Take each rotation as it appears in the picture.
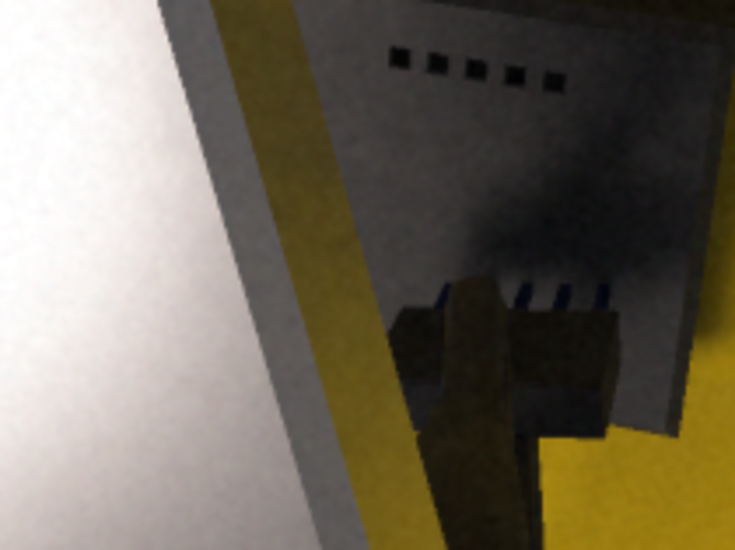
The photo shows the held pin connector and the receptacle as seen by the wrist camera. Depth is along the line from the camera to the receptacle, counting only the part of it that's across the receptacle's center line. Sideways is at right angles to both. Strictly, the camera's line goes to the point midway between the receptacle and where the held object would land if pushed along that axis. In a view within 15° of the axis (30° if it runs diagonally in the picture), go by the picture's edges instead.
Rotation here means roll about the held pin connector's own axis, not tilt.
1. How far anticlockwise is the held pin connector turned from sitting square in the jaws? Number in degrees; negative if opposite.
-10
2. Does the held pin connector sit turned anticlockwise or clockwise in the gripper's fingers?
Clockwise
